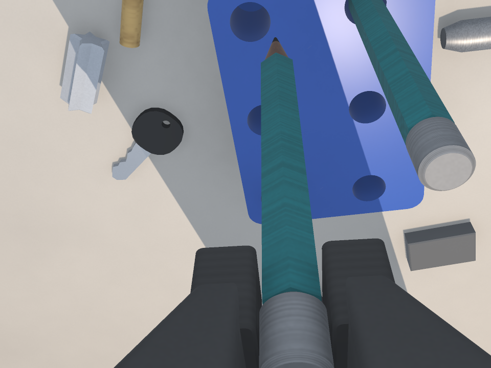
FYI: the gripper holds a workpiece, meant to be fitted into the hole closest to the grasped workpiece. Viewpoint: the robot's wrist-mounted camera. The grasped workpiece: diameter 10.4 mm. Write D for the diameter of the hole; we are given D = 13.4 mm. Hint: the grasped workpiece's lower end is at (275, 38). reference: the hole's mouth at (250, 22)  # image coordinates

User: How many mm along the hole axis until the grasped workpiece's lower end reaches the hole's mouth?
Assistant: 7.9 mm
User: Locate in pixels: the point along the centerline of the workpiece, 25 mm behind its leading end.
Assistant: (277, 72)
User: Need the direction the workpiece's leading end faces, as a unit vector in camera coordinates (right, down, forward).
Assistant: [0.02, -0.60, 0.80]
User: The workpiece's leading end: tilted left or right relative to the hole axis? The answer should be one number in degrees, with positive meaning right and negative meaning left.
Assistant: 0
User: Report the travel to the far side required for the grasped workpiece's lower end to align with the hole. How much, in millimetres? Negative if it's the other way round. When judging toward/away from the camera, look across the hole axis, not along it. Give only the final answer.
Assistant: -2.8
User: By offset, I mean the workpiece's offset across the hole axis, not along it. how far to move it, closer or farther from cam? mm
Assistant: closer, 2.8 mm
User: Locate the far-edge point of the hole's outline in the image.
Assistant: (250, 41)
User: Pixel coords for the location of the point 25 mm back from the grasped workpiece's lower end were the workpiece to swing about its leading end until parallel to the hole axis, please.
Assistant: (278, 72)
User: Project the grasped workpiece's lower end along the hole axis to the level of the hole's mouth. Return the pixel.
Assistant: (274, 29)
